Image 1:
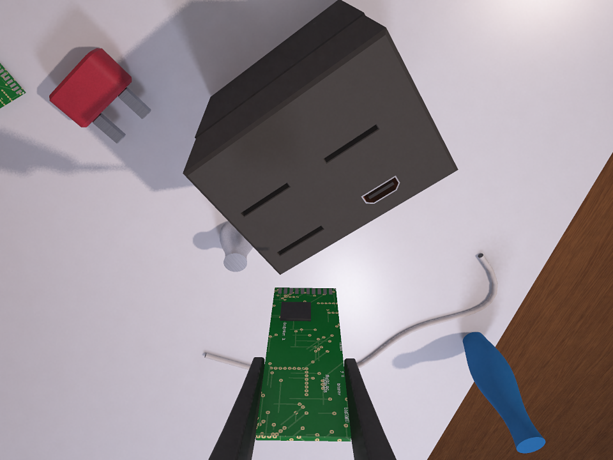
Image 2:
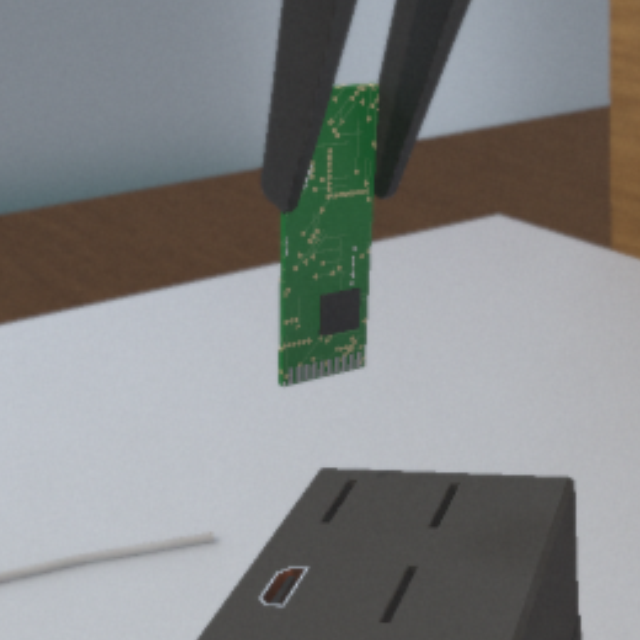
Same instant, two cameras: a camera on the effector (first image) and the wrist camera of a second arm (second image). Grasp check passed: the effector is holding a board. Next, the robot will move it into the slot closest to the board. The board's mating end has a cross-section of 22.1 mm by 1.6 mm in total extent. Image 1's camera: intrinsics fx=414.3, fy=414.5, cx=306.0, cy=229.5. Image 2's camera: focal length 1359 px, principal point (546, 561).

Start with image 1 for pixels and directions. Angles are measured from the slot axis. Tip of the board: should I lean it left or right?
Left.
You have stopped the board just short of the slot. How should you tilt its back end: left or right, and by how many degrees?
Right, 4.5°
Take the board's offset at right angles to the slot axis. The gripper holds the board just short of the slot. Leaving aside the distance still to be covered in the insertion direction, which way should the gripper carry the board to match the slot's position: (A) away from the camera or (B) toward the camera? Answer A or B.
B
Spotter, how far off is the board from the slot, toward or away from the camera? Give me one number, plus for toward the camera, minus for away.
-0.9 mm
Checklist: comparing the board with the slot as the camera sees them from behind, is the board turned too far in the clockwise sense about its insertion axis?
Yes
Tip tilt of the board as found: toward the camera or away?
As found, the tip is tilted 7.2° away from the camera.
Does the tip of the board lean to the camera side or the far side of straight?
It leans to the far side, by 7.2°.
